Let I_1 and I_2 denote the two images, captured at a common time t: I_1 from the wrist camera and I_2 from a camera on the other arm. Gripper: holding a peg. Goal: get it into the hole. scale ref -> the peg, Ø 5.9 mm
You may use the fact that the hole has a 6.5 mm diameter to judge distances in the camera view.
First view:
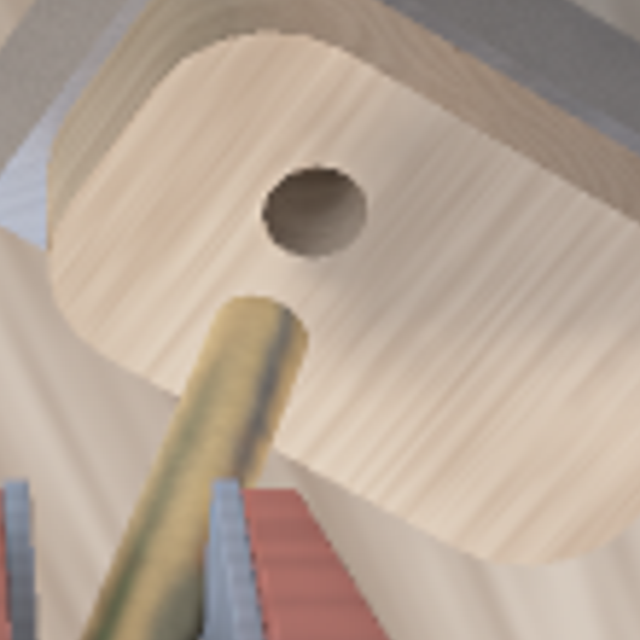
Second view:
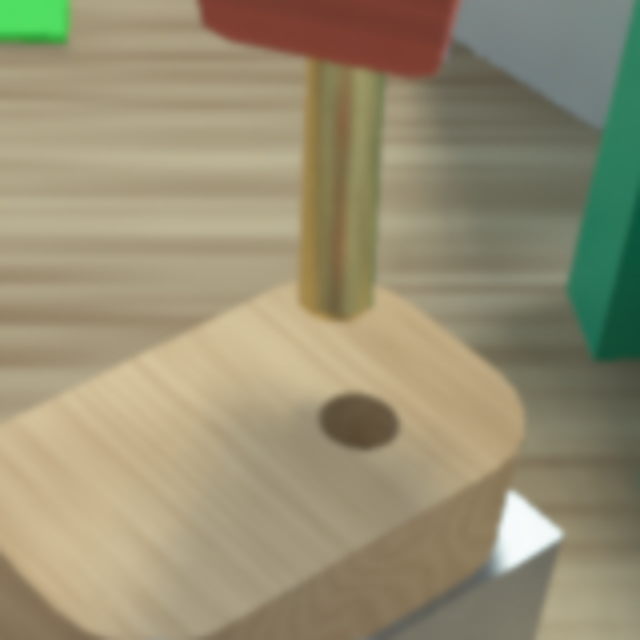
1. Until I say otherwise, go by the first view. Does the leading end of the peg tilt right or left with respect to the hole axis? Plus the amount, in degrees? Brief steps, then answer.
Leading end at (263, 325)
20 mm back along its center line: (173, 553)
If it were straight, that would be at (293, 520)
The difference has a component of 125.2 px left
At about 18.41 px/mm, that's 125.2 / 18.41 = 6.8 mm
Its rear end leans asin(6.8 / 20) = 20° that way, so its leading end points right
Answer: 20° right
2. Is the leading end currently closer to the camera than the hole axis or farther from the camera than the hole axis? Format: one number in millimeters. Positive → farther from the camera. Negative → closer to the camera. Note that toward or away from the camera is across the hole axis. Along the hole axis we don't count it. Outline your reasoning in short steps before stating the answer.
The first view: leading end at (263, 325), hole at (315, 212)
The second view: leading end at (334, 312), hole at (359, 421)
Let g be the gap along the axis, d the offset away from the first view's camera, and s the offset to the right in the first view
s ≈ -4.2 mm
In the first view it looks 6.1 mm out along the axis: 0.5 g + 0.86 d + 0.02 s = 6.1
In the second view it looks 7.9 mm out along the axis: 0.73 g - 0.03 d - 0.68 s = 7.9
Solving: g = 7.0 mm, d = 3.1 mm
Answer: 3.1
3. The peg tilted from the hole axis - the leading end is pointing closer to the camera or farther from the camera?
Closer
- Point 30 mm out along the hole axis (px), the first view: (370, 495)
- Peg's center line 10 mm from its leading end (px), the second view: (340, 188)
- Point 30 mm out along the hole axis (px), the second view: (412, 108)
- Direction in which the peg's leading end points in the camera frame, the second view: [0.00, 0.93, 0.38]
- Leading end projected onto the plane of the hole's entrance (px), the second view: (324, 379)
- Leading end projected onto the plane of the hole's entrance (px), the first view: (254, 265)
